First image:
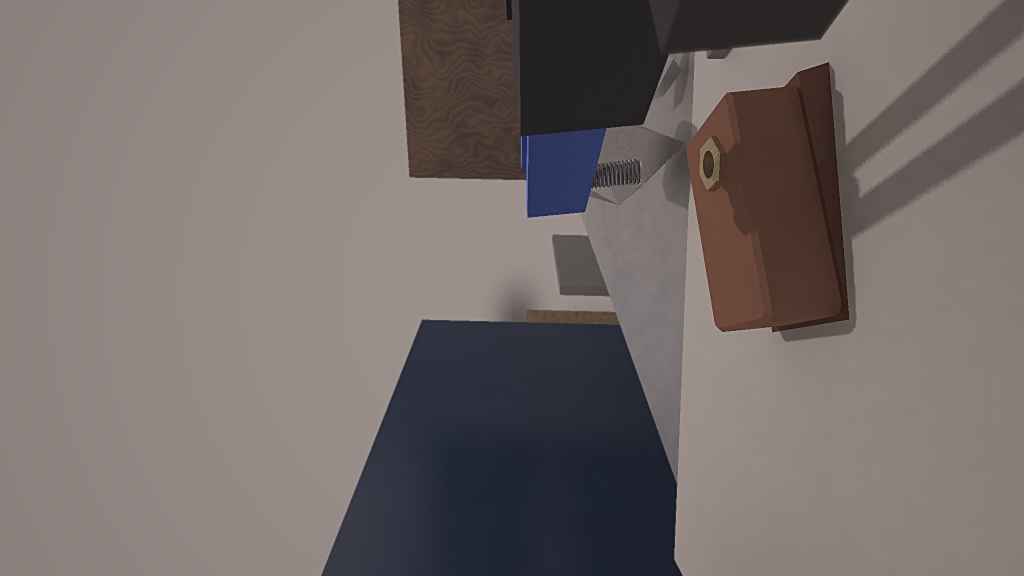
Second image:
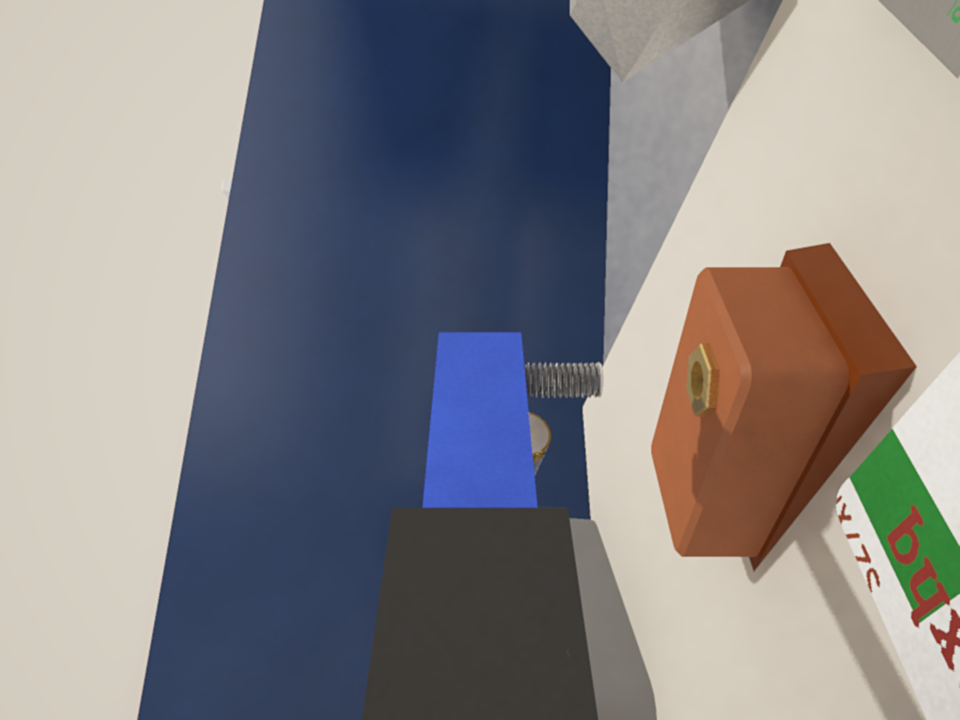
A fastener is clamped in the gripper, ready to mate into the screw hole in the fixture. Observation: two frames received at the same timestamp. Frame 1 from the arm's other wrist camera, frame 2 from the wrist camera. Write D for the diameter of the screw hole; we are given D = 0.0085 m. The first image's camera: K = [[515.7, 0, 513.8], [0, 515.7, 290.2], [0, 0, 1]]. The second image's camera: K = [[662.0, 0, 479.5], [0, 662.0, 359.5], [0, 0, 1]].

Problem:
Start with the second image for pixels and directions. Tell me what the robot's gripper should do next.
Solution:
It's lined up and straight, so slide it straight in.
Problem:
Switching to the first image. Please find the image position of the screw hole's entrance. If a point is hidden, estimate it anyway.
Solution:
(708,164)
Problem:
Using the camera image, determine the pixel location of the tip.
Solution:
(639,171)
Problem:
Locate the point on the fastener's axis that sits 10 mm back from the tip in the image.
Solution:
(607,174)
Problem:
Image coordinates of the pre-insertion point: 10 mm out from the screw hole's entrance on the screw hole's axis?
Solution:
(676,167)
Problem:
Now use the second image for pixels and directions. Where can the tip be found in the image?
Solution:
(600,380)
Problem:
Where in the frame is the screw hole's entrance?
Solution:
(696,380)
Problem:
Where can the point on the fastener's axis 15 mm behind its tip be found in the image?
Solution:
(532,380)
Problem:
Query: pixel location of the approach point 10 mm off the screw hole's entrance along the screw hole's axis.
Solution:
(651,380)
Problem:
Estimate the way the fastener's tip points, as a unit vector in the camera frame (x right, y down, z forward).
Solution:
[1.00, 0.00, 0.00]
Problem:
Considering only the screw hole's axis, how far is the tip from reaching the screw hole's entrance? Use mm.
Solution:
21 mm
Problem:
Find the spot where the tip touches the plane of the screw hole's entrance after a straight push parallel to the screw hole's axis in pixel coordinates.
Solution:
(696,380)
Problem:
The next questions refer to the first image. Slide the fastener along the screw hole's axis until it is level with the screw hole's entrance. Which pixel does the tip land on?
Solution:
(708,164)
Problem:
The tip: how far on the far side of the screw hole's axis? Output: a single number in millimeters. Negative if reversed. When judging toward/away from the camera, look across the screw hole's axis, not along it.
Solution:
0
